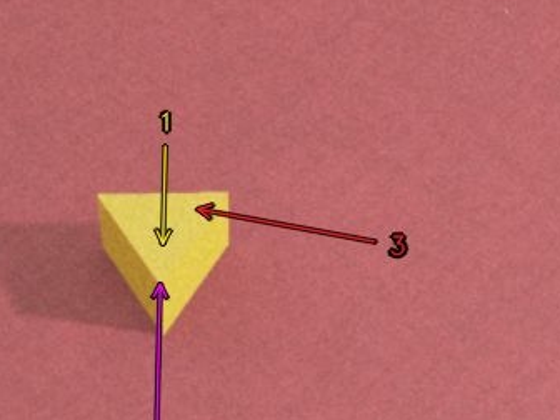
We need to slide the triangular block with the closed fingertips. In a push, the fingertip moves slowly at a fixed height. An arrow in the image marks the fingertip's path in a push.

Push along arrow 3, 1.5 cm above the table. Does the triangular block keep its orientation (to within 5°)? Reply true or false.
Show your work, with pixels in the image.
The push goes from (375, 241) to (198, 209).
In the image, it goes mostly left.
The center of mass is at (163, 248). Projected to the push's height, it's at (162, 236).
The push's line passes above the center of mass.
Pushing left, above the center of mass, turns it counterclockwise.
Answer: false
